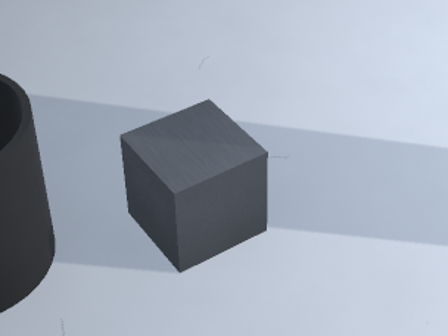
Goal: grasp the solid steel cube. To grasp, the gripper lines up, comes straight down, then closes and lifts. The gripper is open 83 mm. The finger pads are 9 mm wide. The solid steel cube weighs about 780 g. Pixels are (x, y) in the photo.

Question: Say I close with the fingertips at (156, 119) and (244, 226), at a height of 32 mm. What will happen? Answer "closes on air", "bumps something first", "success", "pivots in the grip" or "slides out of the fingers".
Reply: success
